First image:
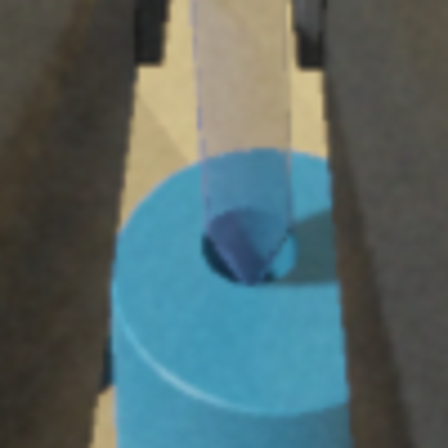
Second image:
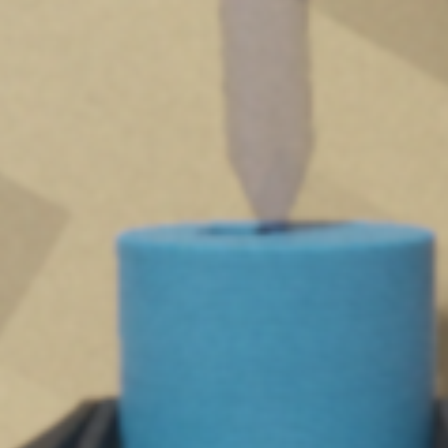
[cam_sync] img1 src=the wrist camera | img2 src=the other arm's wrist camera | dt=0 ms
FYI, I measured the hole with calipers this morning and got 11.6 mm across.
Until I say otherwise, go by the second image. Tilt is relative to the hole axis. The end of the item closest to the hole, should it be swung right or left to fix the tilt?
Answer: It should be swung left.
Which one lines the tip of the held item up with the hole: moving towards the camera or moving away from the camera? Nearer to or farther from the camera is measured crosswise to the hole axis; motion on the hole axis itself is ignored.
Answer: Away
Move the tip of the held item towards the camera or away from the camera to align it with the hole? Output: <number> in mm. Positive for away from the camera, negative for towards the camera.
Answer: 3
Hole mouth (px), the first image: (249, 245)
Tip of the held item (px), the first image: (251, 277)
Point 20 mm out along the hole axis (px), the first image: (253, 117)
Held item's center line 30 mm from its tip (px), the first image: (242, 78)
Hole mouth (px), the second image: (244, 230)
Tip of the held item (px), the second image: (274, 231)
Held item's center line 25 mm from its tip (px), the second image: (263, 11)
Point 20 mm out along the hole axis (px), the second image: (242, 60)
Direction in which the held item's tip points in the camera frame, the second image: [0.05, 0.99, 0.14]
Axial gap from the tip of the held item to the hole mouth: 0 mm
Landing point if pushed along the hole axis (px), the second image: (274, 233)
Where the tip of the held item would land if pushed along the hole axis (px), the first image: (251, 279)
